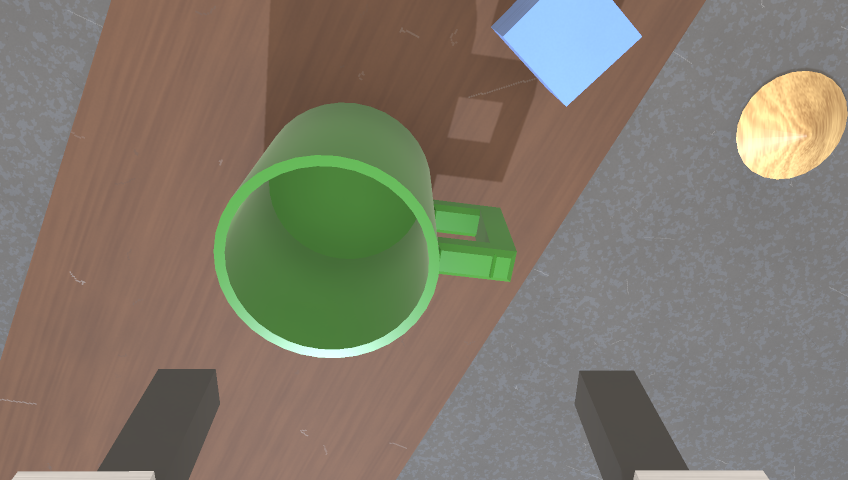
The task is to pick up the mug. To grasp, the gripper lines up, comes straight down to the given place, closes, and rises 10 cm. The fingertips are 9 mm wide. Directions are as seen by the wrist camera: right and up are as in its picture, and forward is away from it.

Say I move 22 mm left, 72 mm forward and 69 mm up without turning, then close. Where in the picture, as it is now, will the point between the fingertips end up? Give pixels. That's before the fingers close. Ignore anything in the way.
(341, 128)

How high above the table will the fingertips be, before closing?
54 mm

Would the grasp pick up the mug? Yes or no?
No
